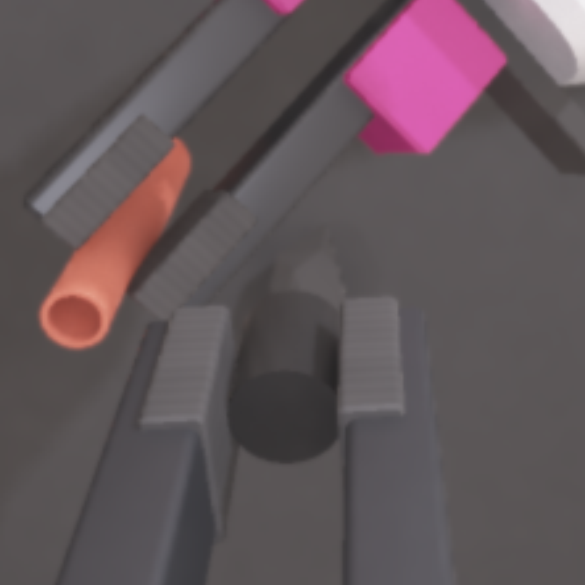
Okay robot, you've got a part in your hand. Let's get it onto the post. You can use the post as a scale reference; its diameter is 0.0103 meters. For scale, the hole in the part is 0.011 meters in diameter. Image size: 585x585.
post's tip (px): [74, 319]
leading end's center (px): [294, 332]
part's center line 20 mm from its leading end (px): [285, 417]
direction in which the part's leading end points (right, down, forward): [-0.05, -0.44, 0.90]
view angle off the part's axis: 34°
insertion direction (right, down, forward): [-0.06, -0.37, 0.93]
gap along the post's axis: 8 mm
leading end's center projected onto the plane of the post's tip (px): [297, 307]
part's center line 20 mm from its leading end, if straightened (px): [287, 408]
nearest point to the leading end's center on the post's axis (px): [60, 345]
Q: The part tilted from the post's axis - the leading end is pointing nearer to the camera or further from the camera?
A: nearer
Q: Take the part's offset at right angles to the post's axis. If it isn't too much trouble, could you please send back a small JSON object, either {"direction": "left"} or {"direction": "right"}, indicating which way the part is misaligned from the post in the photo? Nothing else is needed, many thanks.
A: {"direction": "right"}
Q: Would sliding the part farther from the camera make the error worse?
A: No
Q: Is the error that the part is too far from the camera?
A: No
